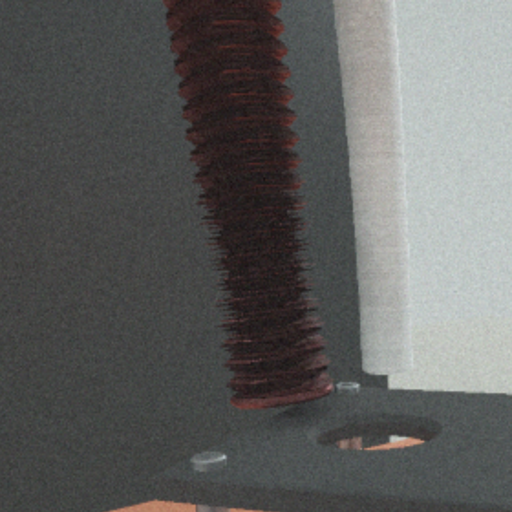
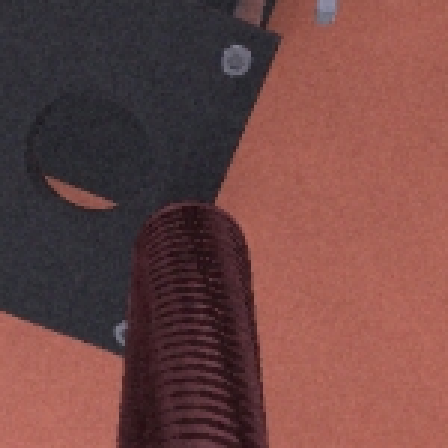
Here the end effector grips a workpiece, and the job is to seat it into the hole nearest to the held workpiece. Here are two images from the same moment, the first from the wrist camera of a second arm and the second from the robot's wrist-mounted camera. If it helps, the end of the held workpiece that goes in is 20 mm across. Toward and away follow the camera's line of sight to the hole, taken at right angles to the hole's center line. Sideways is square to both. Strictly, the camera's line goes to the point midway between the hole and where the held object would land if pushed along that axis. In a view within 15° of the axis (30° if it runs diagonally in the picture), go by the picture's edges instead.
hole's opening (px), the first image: [375, 430]
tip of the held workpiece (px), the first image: [283, 398]
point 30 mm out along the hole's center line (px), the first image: [368, 248]
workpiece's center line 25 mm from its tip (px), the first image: [262, 262]
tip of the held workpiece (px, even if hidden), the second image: [191, 252]
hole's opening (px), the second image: [91, 158]
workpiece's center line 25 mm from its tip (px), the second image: [191, 312]
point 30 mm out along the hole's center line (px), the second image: [62, 214]
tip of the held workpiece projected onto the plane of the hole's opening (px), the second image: [192, 246]
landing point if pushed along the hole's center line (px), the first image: [284, 412]
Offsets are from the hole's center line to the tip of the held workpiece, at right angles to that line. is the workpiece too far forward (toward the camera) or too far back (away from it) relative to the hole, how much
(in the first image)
too far back, 17 mm
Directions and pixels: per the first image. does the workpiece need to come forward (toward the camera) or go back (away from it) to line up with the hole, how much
forward, 17 mm
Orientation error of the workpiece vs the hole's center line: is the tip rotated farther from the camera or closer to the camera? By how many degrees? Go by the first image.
3° closer
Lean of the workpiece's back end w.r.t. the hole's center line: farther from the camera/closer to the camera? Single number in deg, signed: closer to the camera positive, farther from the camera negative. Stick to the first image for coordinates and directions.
-3
